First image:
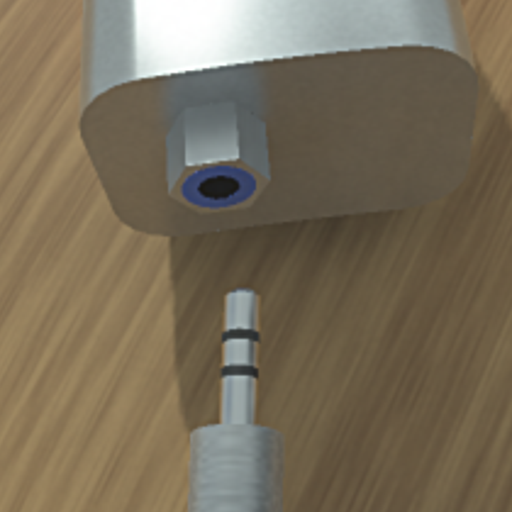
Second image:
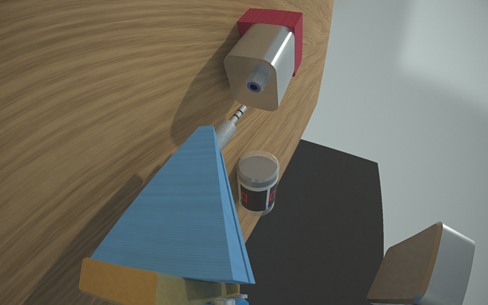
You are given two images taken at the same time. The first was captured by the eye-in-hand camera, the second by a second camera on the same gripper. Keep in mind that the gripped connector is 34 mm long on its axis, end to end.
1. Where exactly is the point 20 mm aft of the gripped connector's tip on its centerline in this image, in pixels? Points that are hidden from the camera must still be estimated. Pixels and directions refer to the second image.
x=221, y=135
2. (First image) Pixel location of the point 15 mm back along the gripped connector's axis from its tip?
x=237, y=446
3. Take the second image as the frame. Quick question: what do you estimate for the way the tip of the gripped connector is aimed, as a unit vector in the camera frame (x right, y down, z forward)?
[0.51, -0.73, 0.46]
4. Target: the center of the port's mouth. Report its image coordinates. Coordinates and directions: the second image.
x=253, y=87
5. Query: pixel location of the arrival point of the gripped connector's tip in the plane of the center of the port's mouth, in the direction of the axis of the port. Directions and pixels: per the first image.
x=234, y=185
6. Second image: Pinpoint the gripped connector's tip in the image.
x=244, y=106
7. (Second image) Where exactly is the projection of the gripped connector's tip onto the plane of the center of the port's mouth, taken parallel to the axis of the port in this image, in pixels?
x=254, y=89
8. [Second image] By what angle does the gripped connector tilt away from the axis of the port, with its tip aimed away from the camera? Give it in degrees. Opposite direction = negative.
4.0
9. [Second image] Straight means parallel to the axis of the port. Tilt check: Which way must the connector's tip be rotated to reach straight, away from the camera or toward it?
The tip must be rotated 4.0° toward the camera.
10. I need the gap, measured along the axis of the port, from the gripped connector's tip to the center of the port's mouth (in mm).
13 mm
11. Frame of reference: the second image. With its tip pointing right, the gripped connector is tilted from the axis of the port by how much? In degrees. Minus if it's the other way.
8.3
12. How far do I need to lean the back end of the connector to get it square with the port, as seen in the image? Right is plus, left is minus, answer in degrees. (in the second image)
8.3°
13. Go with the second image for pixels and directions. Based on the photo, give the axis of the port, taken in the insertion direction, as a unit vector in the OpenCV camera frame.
[0.40, -0.83, 0.38]
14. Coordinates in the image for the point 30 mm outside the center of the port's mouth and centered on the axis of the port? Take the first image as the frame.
x=240, y=468
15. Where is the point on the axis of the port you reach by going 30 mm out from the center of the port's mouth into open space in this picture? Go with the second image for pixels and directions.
x=228, y=133
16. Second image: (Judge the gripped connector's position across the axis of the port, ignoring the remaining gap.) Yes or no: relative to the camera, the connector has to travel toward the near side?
Yes
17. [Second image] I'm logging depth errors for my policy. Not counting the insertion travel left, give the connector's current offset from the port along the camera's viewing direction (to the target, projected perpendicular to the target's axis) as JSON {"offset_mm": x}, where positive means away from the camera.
{"offset_mm": 1}
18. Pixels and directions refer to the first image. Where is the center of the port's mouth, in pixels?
x=219, y=187
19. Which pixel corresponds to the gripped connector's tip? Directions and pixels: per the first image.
x=243, y=293
